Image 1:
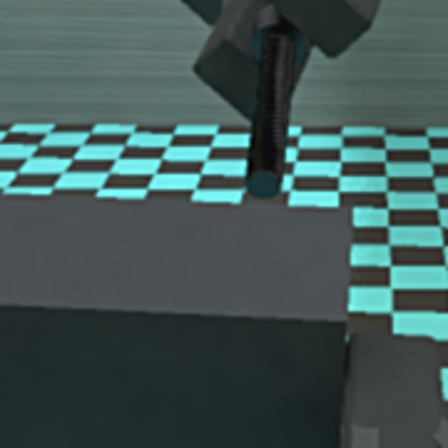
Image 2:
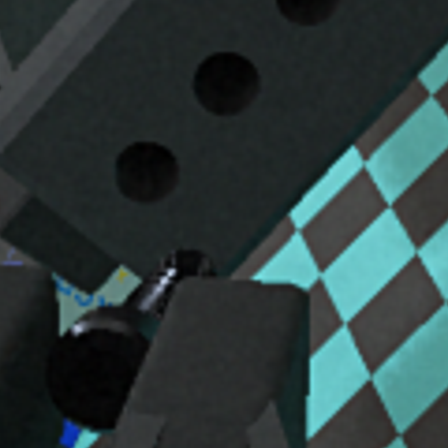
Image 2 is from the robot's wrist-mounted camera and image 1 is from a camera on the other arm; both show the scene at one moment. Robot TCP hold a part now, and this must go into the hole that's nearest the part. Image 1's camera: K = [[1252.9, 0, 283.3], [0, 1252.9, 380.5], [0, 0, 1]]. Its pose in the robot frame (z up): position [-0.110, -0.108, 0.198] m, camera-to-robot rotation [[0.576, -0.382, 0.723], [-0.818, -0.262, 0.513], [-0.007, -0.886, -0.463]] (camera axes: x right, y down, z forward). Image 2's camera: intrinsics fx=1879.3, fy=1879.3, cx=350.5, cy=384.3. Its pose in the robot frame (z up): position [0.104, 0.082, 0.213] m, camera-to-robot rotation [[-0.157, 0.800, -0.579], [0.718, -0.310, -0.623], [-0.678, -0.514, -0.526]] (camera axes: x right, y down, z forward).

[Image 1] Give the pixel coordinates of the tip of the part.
(263, 186)
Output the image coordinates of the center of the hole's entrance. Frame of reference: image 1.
(264, 300)
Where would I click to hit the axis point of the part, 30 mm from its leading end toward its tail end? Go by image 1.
(280, 34)
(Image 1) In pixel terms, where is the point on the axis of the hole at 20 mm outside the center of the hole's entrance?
(278, 201)
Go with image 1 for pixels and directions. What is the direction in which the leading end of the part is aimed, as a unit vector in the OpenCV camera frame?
[-0.07, 0.80, -0.60]
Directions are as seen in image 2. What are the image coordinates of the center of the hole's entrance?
(146, 172)
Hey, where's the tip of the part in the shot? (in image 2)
(188, 277)
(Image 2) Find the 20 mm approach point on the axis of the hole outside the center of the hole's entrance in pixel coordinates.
(143, 246)
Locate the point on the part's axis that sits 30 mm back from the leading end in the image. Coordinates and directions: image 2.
(109, 371)
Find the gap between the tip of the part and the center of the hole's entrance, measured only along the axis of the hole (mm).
27.6 mm
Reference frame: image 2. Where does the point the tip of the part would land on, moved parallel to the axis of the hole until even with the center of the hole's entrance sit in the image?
(186, 171)
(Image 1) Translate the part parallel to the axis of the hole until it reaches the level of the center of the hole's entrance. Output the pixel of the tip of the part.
(240, 319)
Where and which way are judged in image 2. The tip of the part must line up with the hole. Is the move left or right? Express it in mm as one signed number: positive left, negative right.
3.7
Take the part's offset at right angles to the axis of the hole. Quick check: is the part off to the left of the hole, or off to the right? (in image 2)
It's off to the right.
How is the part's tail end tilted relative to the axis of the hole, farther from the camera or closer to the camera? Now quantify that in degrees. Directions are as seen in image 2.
closer, 9 degrees
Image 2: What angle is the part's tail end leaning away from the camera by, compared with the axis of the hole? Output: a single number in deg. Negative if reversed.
-9
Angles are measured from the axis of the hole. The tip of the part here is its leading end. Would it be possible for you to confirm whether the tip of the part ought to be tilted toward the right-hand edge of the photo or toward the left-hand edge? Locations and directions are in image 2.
It ought to be tilted toward the left-hand edge.
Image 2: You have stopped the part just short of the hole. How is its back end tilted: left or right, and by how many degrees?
Left, 10°
